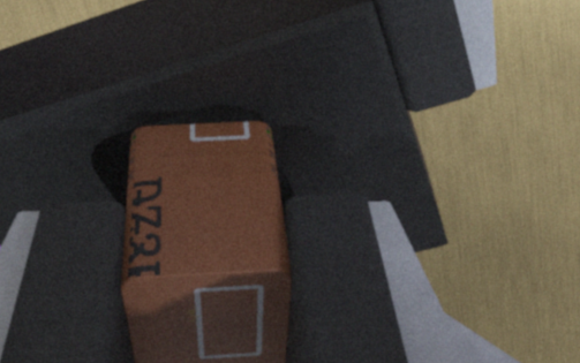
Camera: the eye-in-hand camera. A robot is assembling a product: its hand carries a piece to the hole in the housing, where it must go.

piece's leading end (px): (204, 194)
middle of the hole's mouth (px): (208, 202)
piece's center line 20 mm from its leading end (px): (210, 342)
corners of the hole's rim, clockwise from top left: (76, 146), (246, 94), (322, 250), (178, 286)
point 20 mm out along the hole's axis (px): (202, 340)
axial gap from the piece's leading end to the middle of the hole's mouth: 0.0026 m
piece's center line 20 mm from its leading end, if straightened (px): (197, 339)
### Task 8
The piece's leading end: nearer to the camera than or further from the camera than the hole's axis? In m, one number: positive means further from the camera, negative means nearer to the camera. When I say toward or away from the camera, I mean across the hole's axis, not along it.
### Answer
-0.0041
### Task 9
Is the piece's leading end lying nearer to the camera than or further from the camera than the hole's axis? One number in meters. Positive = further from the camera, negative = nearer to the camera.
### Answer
-0.0041
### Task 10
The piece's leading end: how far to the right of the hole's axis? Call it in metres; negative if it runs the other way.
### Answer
-0.0005
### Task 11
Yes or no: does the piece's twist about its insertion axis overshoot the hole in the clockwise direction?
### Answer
Yes
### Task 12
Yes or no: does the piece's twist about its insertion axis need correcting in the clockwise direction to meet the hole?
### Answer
No
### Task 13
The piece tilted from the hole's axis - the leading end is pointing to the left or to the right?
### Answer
left
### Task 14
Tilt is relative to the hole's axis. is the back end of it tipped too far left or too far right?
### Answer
right
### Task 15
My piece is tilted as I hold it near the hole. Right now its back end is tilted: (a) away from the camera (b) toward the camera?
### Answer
a
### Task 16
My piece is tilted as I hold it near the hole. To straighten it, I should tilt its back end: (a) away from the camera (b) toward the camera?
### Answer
b
